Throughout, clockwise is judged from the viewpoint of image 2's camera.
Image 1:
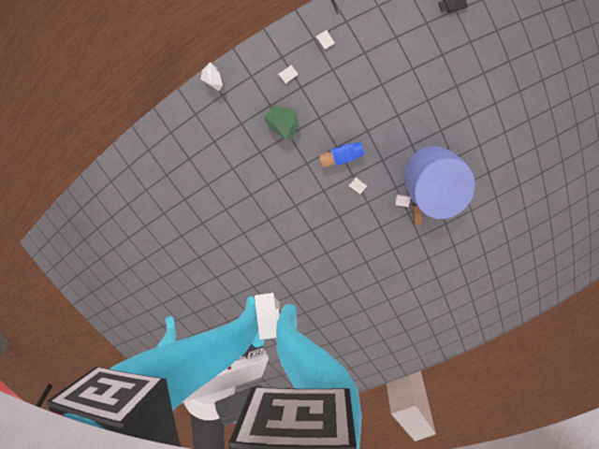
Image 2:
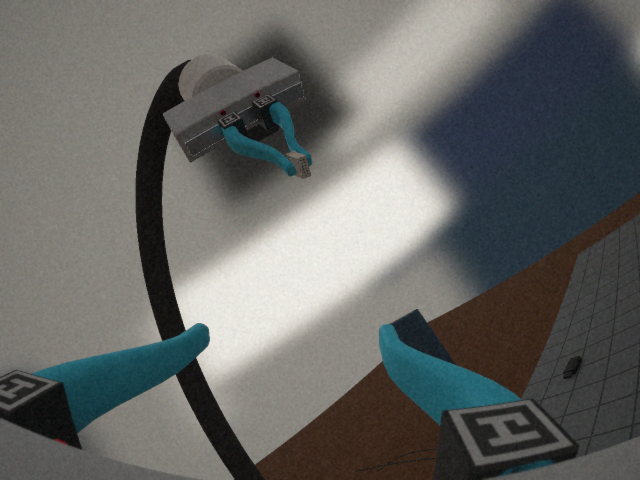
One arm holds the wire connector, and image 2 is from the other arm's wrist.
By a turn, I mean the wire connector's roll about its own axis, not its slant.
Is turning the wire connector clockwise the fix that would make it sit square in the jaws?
No

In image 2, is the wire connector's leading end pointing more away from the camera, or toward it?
Toward
